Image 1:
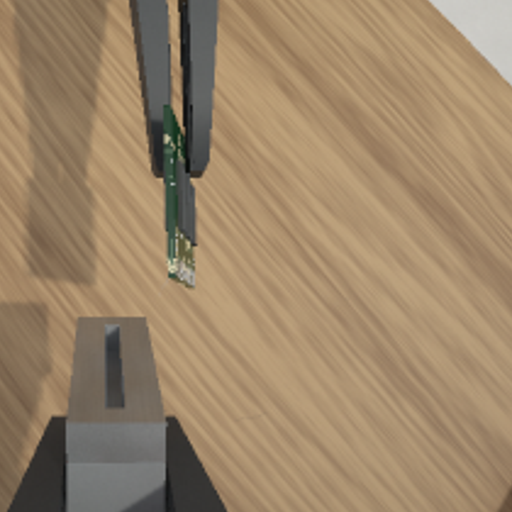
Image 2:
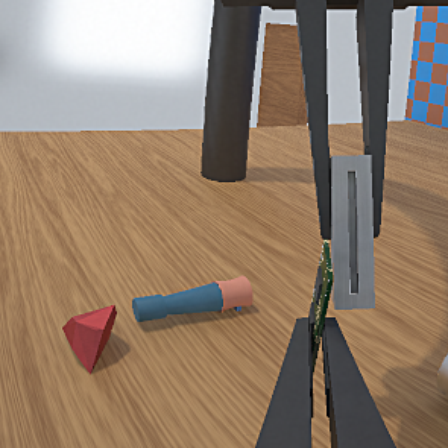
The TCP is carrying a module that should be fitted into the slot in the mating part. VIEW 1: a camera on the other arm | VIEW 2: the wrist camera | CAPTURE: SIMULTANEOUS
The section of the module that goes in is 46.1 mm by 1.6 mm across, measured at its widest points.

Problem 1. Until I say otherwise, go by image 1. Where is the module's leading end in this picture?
(183, 284)
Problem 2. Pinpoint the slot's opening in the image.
(113, 360)
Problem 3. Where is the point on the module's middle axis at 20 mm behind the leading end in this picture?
(180, 193)
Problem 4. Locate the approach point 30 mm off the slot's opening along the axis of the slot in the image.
(114, 206)
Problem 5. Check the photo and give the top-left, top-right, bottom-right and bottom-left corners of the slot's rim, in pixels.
(105, 325), (119, 325), (124, 408), (106, 408)
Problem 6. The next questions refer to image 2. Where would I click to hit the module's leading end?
(314, 296)
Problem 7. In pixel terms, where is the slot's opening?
(353, 232)
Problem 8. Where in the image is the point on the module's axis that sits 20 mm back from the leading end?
(315, 323)
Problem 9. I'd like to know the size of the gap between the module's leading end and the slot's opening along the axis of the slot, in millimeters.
9
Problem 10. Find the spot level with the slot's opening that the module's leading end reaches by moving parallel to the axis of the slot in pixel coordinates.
(314, 292)
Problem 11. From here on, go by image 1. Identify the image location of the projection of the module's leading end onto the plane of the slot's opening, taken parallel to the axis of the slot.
(182, 325)
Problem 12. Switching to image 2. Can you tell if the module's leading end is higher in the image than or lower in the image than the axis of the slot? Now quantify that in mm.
23 mm lower
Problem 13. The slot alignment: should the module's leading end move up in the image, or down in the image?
Up
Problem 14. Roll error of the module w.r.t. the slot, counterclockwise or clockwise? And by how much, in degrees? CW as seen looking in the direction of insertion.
11° clockwise
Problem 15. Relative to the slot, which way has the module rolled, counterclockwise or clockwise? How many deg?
11° clockwise
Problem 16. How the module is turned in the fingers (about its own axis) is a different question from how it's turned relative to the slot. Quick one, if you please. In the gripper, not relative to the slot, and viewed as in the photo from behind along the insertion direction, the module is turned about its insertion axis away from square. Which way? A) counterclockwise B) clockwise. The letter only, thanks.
B
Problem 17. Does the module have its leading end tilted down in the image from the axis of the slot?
No
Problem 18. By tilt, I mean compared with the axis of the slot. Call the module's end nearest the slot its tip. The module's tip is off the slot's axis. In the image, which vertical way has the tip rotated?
Up
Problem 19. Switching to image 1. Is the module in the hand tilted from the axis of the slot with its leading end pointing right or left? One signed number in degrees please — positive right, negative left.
1
